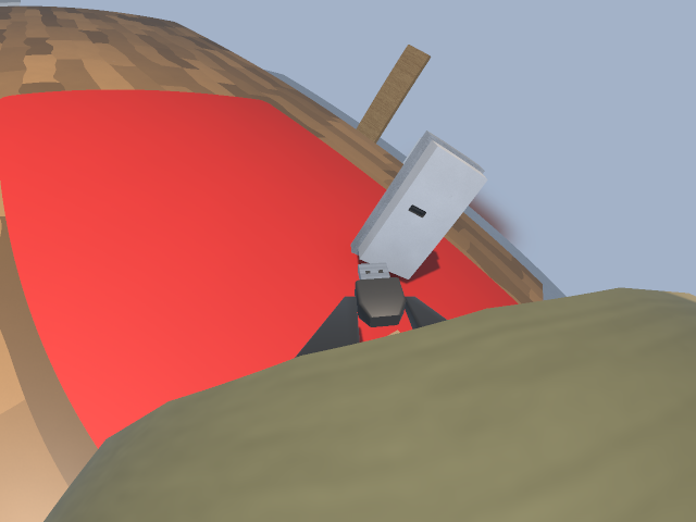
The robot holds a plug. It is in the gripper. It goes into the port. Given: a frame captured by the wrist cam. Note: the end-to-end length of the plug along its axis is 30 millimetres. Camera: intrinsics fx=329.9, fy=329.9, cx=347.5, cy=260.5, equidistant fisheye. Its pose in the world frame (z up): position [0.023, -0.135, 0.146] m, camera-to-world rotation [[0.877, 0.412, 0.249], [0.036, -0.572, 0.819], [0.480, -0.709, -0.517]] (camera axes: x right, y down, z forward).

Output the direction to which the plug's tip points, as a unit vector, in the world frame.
[-0.16, 0.99, 0.00]
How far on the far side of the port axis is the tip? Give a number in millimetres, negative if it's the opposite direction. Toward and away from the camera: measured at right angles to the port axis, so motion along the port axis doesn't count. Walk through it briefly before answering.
Tip at x=371, y=266, port at x=417, y=211
Gap along the axis ≈ 83.7 mm
Pushed straight in, it lands at x=358, y=185
Its miss has a component of 42.7 px nearer to the camera
Scale that way ≈ 1.34 px/mm
Offset = 42.7 / 1.34 = 31.9 mm
Answer: -31.9
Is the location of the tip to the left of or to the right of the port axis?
left
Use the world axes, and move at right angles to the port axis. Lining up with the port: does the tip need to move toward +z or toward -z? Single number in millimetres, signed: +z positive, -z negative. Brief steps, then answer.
Move to the right ≈ 31.7 mm, along [0.66, 0.06, 0.75]
Move further from the camera ≈ 31.9 mm, along [0.75, 0.07, -0.66]
z: 31.7 × 0.75 + 31.9 × -0.66 = 2.7 mm
Answer: 2.7
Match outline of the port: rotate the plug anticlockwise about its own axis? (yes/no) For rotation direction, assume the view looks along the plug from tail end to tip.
no
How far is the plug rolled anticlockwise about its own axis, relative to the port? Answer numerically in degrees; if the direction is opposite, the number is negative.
28
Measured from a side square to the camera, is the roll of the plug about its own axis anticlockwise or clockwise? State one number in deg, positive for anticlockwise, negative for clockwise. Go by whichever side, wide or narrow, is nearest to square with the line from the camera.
-14
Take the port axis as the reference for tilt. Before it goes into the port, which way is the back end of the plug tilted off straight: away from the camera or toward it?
The back end is tilted 3° away from the camera.
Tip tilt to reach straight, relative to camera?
3° away from the camera.
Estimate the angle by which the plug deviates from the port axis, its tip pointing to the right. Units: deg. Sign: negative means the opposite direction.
-3
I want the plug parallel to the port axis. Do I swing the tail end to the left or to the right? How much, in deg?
3° left
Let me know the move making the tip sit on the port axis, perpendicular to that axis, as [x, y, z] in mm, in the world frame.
[44.7, 3.9, 2.6]
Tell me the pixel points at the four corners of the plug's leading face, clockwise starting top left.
x=357, y=263, x=386, y=262, x=385, y=270, x=357, y=271
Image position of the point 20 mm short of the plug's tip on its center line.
x=380, y=300
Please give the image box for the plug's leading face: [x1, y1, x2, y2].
[357, 262, 386, 271]
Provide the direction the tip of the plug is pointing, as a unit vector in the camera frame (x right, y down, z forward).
[-0.10, -0.63, 0.77]
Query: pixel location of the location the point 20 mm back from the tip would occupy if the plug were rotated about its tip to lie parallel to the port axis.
x=376, y=299
